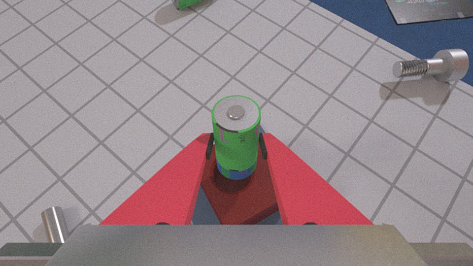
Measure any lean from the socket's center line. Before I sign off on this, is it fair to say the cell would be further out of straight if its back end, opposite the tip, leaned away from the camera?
Yes
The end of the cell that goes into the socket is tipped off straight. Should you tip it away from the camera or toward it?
away
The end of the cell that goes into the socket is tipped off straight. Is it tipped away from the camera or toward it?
toward
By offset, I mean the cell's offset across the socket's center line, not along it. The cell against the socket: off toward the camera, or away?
away
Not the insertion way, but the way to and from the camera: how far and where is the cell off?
1.7 mm too far from the camera
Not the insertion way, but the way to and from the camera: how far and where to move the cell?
1.7 mm closer to the camera
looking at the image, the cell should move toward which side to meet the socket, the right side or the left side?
the left side
